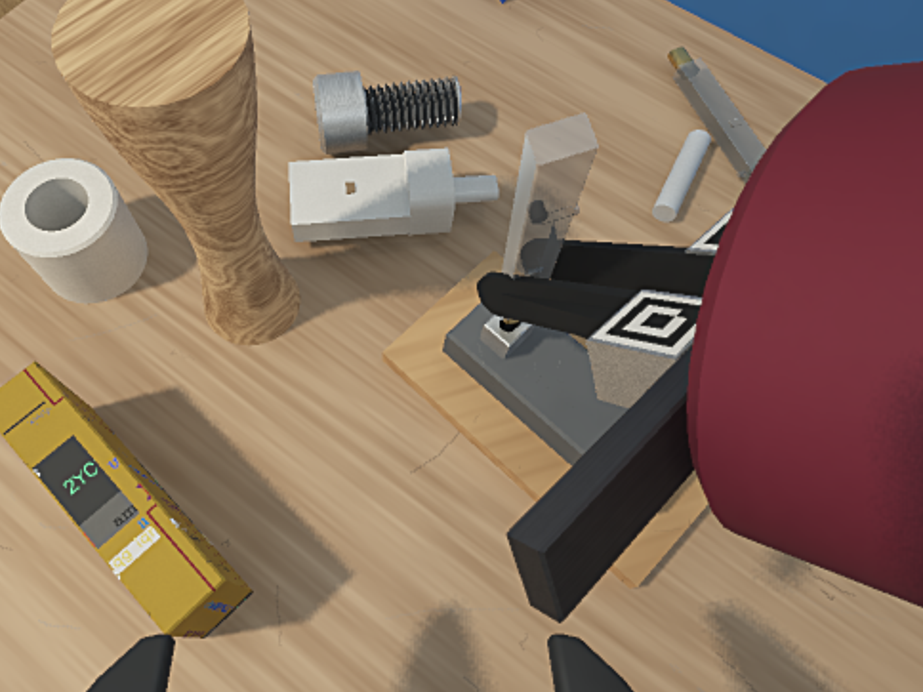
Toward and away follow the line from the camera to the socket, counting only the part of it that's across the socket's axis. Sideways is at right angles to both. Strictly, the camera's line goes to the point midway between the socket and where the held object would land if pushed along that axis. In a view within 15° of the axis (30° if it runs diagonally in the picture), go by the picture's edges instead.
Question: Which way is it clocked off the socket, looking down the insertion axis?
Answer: Clockwise
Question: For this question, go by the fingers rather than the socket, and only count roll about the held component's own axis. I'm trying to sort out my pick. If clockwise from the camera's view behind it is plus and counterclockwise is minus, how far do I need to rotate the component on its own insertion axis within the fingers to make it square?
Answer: -28°
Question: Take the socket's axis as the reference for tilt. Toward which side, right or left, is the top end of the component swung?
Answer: left
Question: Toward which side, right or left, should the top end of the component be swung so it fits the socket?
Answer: right
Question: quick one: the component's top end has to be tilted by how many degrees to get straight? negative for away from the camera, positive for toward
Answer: -10°
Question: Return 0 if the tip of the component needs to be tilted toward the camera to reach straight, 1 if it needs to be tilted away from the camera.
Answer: 0
